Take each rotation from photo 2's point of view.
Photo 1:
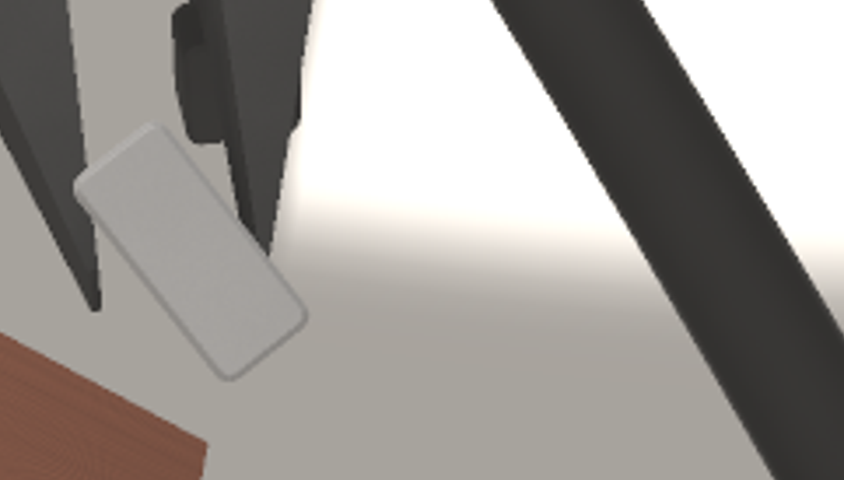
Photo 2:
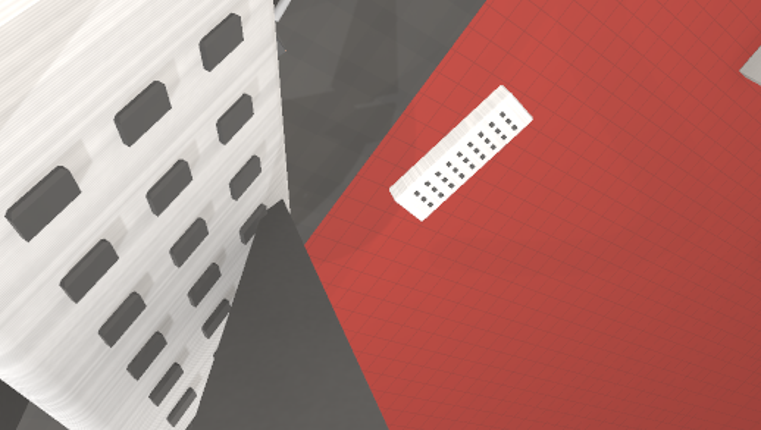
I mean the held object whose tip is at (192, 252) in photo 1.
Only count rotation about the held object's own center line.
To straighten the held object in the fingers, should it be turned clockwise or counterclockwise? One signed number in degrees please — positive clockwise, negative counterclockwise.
-32
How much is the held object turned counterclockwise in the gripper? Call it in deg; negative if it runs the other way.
-32
